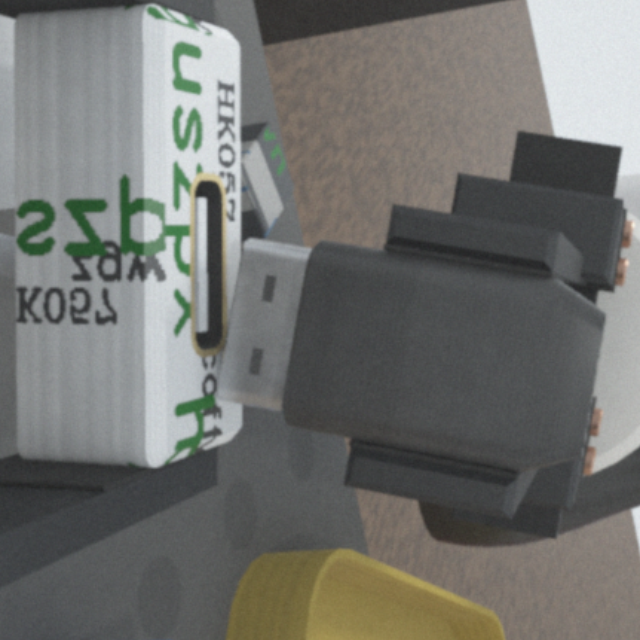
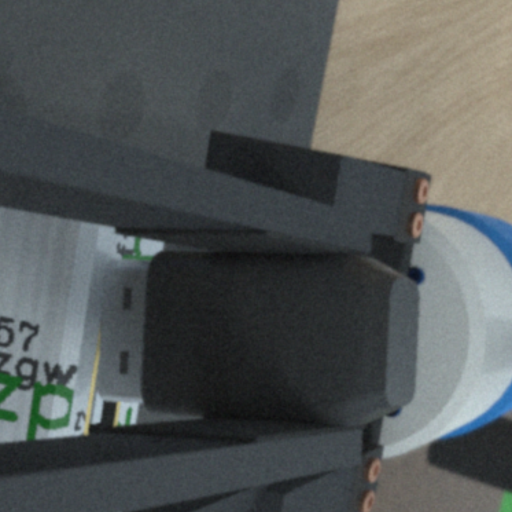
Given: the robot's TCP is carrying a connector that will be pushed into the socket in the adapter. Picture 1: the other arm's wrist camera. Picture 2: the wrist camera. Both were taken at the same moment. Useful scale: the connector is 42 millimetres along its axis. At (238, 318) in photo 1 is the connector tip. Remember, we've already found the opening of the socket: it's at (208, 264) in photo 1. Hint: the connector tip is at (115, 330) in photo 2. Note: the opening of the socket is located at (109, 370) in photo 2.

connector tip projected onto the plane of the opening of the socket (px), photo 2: (102, 327)

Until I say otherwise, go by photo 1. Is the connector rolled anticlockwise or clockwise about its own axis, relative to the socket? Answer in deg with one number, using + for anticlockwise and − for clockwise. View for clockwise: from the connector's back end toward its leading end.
-4

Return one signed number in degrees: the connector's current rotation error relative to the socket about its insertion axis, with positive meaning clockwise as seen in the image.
4

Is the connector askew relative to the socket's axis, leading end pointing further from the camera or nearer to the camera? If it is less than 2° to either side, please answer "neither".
nearer

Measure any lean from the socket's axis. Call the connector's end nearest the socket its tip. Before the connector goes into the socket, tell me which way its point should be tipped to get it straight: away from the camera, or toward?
Away
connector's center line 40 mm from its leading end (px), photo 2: (386, 341)

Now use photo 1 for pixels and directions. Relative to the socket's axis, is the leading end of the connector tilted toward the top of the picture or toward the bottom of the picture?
up

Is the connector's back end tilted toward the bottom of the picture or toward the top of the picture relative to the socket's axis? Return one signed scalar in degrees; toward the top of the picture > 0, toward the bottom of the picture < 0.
-9

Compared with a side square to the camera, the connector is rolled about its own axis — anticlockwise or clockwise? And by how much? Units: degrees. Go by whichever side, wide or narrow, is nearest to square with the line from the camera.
anticlockwise, 4°
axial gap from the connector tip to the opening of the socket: 1.9 mm
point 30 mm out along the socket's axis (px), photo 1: (458, 266)
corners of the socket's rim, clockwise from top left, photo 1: (193, 178), (222, 181), (223, 346), (194, 352)
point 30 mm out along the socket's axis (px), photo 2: (315, 414)
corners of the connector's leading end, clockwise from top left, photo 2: (102, 257), (134, 262), (126, 399), (95, 401)

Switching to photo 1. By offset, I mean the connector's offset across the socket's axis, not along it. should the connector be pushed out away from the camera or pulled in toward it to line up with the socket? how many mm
pulled in toward the camera, 3.7 mm

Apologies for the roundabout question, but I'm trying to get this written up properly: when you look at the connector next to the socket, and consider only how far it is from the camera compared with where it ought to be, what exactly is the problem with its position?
It's too far from the camera
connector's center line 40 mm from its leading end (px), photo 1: (574, 380)
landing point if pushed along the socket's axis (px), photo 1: (223, 318)
